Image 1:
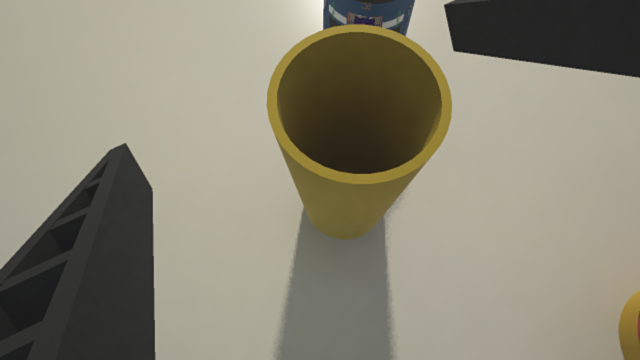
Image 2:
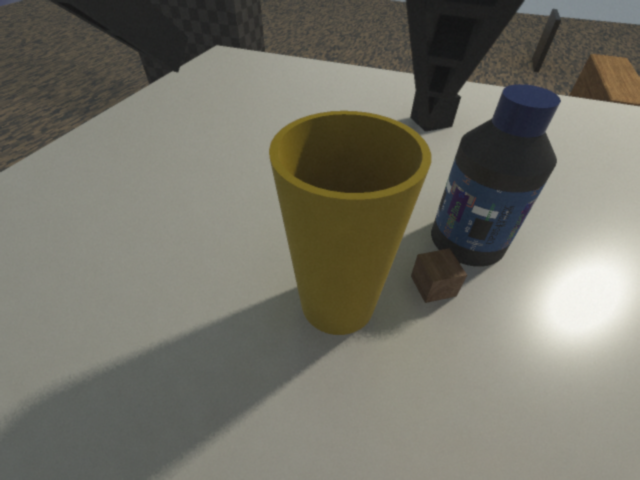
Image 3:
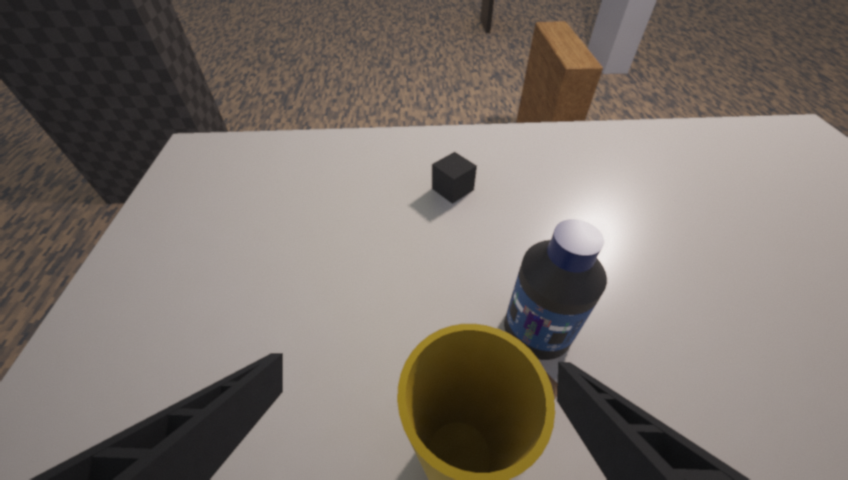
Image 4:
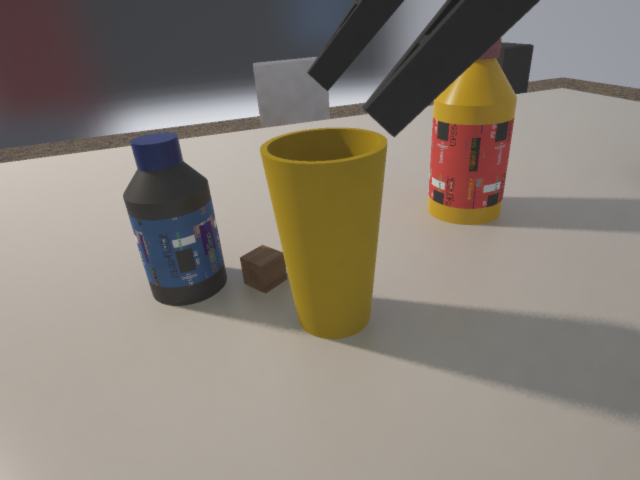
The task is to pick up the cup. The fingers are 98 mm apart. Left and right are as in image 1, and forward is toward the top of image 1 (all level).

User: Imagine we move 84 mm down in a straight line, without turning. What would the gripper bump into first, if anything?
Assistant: The cup
